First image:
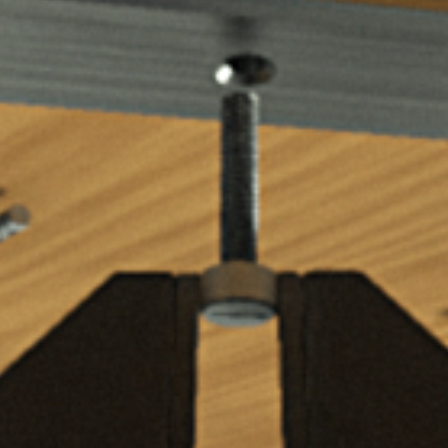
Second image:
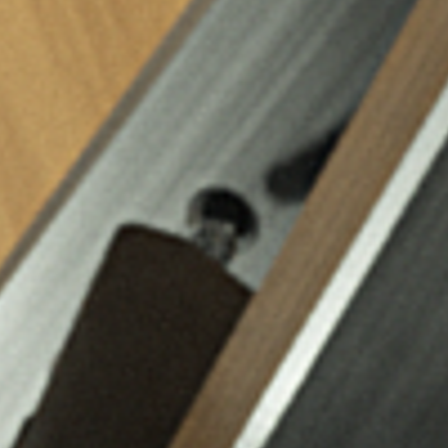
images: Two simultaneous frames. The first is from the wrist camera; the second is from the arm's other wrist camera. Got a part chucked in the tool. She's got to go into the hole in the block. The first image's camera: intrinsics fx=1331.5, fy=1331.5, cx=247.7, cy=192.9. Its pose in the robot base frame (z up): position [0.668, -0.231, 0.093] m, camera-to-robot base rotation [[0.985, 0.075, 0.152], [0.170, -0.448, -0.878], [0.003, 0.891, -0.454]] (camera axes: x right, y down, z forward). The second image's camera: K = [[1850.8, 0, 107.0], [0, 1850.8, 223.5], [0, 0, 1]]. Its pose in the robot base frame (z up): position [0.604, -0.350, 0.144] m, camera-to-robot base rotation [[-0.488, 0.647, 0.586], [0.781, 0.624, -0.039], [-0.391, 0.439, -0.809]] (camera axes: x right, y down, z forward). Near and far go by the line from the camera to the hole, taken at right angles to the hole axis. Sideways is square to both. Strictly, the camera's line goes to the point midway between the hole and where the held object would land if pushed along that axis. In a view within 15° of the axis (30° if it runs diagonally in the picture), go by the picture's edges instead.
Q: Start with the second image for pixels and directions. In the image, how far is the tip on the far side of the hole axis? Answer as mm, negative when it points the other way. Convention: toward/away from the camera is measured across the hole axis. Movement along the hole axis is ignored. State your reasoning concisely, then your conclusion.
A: The second image: tip at (215, 240), hole at (222, 221)
The first image: tip at (239, 99), hole at (245, 70)
Let g be the gap along the axis, d the offset away from the second image's camera, and s the offset to the right in the second image
s ≈ 0.5 mm
In the second image it looks 1.5 mm out along the axis: 0.55 g + 0.83 d = 1.5
In the first image it looks 3.0 mm out along the axis: 0.85 g + 0.08 d - 0.53 s = 3.0
Solving: g = 3.9 mm, d = -0.8 mm
=> -0.8
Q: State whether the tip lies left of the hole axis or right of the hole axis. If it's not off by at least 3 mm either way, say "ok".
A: ok
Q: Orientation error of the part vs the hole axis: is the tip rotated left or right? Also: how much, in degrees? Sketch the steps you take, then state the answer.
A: Tip at (215, 240)
10 mm back along its center line: (168, 299)
If it were straight, that would be at (169, 299)
The difference has a component of 1.4 px left
At about 13.35 px/mm, that's 1.4 / 13.35 = 0.1 mm
Its rear end leans asin(0.1 / 10) = 1° that way, so its tip points right
=> Right, 1°
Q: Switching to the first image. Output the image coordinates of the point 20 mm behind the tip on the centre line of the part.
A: (238, 277)
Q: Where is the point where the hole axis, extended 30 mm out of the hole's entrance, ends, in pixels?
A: (246, 337)
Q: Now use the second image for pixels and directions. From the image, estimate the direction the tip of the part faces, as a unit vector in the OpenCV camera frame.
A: [0.40, -0.43, 0.81]
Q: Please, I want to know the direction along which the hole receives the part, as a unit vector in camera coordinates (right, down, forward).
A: [0.39, -0.44, 0.81]
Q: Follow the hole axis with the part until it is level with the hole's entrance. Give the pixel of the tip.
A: (232, 218)
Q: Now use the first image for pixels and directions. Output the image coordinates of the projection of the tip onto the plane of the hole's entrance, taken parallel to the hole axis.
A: (239, 67)
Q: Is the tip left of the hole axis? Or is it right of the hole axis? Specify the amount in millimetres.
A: Left, 0.7 mm
